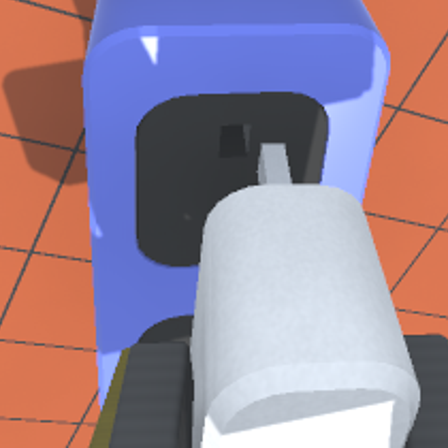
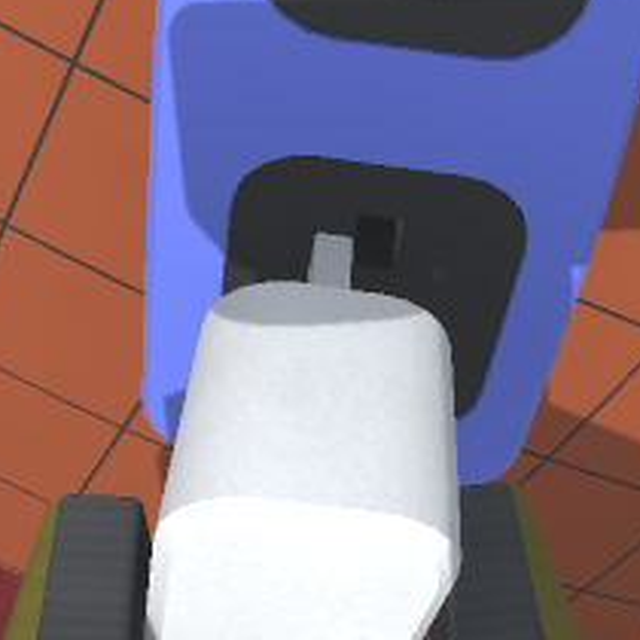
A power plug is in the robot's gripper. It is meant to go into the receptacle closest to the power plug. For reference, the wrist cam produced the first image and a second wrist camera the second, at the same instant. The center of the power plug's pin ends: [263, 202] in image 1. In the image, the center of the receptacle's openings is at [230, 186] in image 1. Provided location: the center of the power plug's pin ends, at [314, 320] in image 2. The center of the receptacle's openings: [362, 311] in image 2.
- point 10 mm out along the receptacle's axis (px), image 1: [236, 232]
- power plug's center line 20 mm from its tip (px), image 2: [302, 450]
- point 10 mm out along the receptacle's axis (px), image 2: [357, 367]
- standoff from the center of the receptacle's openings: 4 mm
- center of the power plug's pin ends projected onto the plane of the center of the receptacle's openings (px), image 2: [317, 300]
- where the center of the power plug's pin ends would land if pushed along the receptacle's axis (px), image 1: [260, 187]
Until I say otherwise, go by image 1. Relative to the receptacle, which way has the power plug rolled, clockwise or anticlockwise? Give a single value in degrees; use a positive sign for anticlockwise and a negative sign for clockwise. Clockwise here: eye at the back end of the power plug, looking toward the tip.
-3
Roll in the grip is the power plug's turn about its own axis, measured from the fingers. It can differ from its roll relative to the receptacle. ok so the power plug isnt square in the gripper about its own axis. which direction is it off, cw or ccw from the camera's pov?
cw
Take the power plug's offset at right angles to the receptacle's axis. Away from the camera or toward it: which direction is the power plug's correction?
Toward the camera.
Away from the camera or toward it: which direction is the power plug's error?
Away from the camera.
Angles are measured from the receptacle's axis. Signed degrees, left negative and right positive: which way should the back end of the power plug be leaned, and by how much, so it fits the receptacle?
+2°
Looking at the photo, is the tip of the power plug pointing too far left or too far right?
It's pointing too far right.
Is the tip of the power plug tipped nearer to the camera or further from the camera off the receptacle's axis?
further
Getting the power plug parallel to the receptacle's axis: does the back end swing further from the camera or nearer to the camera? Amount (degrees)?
3° further
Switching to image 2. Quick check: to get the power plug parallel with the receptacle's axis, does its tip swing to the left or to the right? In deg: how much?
3° right
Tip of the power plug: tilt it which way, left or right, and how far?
3° to the right
